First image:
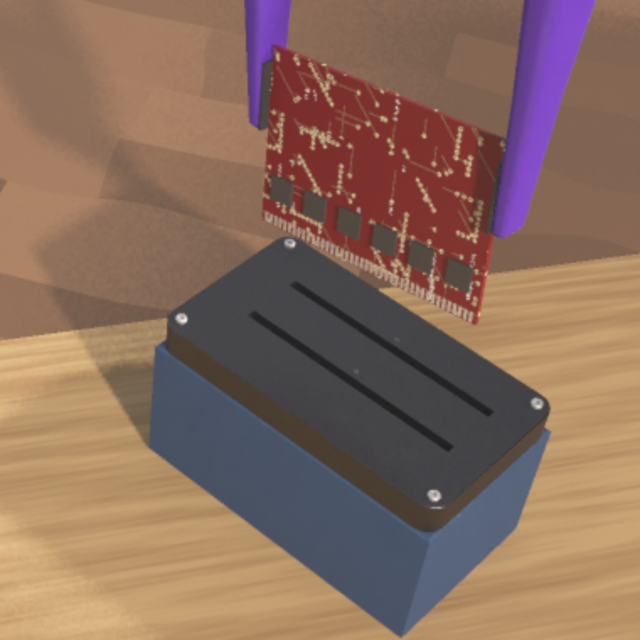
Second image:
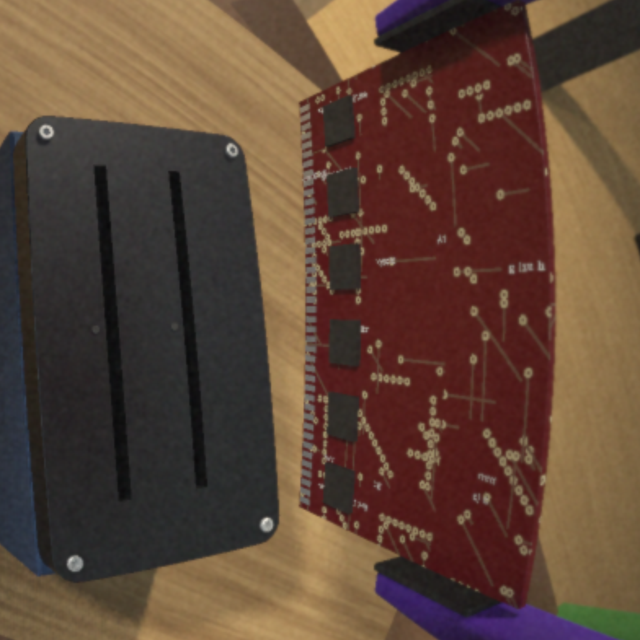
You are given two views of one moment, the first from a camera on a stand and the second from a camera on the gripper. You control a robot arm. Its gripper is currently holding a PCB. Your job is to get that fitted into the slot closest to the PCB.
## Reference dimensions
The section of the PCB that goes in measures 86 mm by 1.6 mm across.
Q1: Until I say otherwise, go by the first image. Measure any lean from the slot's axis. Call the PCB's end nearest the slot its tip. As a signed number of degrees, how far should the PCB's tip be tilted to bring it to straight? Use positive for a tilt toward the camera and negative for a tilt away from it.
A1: -10°

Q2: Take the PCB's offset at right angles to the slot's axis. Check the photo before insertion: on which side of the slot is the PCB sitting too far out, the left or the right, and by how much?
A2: The left, 1.5 mm

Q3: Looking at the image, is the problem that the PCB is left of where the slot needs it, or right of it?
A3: It's left of it.

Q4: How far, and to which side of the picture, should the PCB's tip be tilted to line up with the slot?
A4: 4° to the left
